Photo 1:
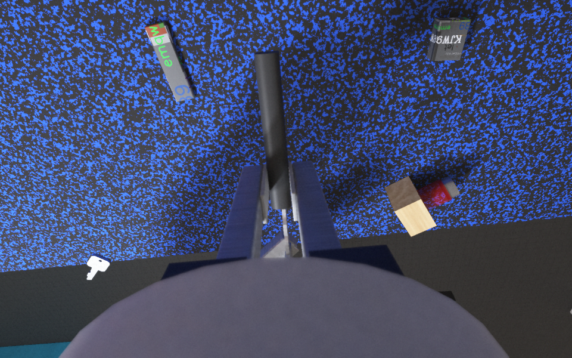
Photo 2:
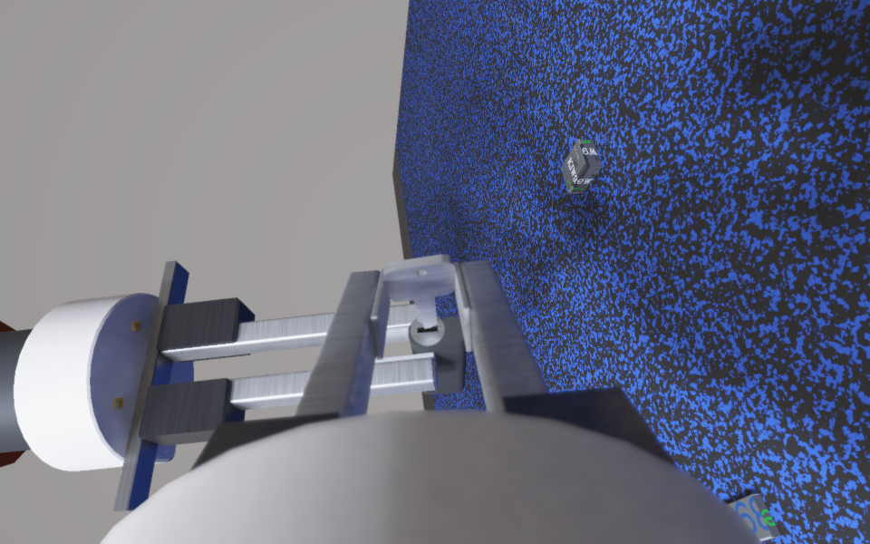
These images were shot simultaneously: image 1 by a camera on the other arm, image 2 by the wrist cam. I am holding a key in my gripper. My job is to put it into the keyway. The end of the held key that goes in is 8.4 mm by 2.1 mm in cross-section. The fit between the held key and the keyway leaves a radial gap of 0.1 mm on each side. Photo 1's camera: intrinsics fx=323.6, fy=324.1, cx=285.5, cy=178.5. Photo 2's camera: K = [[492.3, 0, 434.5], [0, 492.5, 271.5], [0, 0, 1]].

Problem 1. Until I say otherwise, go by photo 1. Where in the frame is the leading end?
(283, 208)
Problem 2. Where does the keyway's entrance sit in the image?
(283, 202)
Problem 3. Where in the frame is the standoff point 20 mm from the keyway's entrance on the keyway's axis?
(285, 232)
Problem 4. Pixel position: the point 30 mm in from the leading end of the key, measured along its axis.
(288, 252)
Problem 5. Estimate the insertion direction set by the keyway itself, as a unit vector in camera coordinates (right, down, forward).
[-0.08, -0.91, -0.40]
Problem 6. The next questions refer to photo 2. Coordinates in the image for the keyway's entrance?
(427, 329)
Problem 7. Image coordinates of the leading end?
(427, 325)
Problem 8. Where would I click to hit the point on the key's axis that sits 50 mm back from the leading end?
(418, 265)
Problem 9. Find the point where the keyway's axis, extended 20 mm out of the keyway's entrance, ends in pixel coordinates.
(424, 309)
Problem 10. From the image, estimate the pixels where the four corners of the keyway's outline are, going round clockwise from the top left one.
(417, 327), (437, 326), (438, 331), (417, 333)
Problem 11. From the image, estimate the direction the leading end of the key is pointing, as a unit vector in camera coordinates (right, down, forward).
[0.04, 0.48, 0.87]
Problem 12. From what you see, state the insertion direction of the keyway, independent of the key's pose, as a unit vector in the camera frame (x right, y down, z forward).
[0.04, 0.48, 0.88]
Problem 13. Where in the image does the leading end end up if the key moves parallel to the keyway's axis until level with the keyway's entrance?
(427, 329)
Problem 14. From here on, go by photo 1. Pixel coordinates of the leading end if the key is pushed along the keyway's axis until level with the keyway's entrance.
(283, 202)
